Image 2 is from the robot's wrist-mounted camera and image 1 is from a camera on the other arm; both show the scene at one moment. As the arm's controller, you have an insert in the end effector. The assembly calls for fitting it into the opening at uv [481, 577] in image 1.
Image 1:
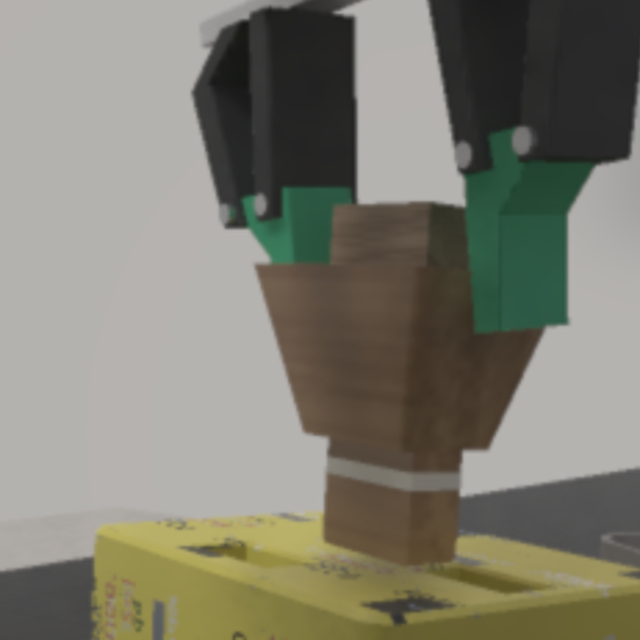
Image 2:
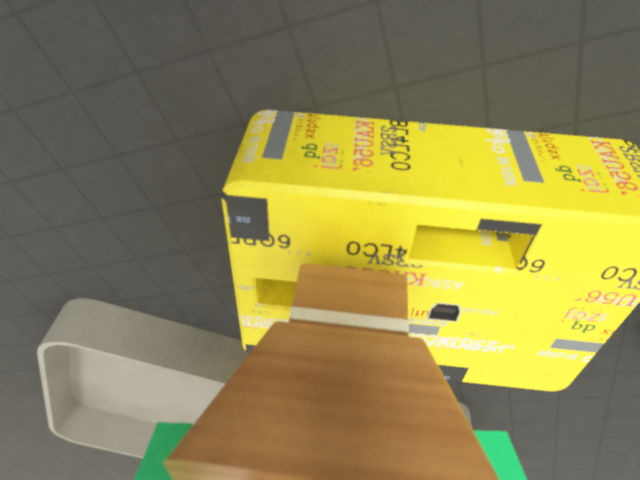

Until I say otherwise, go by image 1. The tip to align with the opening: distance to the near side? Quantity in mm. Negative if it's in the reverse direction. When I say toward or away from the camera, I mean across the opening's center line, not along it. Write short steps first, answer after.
Image 1: tip at [386, 552], opening at [481, 577]
Image 2: tip at [351, 282], opening at [302, 297]
Let g be the gap along the axis, d the offset away from image 1's camera, and s the offset to the right in image 1
s ≈ -19.4 mm
In image 1 it looks 4.1 mm out along the axis: 0.98 g + 0.18 d + 0.01 s = 4.1
In image 2 it looks 12.6 mm across the axis (right is positive): 0.82 d - 0.57 s = 12.6
Solving: g = 4.0 mm, d = 1.9 mm
=> 1.9
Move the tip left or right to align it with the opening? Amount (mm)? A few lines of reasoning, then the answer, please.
Tip at [386, 552], opening at [481, 577]
Gap along the axis ≈ 3.9 mm
Pushed straight in, it lands at [385, 571]
Its miss has a component of 96.3 px left
Scale that way ≈ 4.96 px/mm
Offset = 96.3 / 4.96 = 19.4 mm
=> 19.4 mm right
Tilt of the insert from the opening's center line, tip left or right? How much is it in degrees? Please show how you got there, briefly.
Tip at [386, 552]
50 mm back along its center line: [403, 305]
If it were straight, that would be at [397, 305]
The difference has a component of 5.3 px right
At about 5.04 px/mm, that's 5.3 / 5.04 = 1.1 mm
Its rear end leans asin(1.1 / 50) = 1° that way, so its tip points left
=> 1° left
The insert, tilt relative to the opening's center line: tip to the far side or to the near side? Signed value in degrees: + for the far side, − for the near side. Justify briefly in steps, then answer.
If it were straight, the insert would be seen about 80° from end-on
It's seen about 80° from end-on
Its rear end leans 80 - 80 = 0°
=> 0
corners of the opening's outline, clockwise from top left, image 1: [413, 568], [460, 563], [554, 587], [506, 593]
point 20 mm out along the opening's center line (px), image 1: [486, 479]
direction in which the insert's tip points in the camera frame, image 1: [-0.07, 0.99, 0.08]
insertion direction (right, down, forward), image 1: [-0.05, 1.00, 0.07]
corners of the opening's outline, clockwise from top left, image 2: [254, 279], [351, 289], [348, 315], [256, 305]
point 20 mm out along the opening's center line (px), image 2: [293, 355]
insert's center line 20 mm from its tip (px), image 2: [346, 346]
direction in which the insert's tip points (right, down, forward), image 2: [0.12, -0.70, 0.70]
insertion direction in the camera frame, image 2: [0.10, -0.70, 0.71]
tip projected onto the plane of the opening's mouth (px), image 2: [352, 272]
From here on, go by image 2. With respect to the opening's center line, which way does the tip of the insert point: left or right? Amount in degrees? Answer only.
1° right
